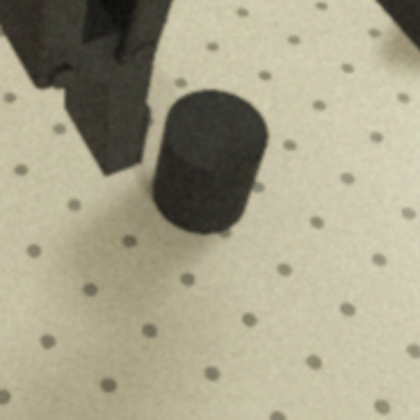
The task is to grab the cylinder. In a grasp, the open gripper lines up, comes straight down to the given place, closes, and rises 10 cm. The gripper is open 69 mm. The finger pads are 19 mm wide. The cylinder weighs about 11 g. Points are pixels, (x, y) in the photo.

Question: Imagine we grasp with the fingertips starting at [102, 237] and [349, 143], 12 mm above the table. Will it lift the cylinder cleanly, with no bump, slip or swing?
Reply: Yes.
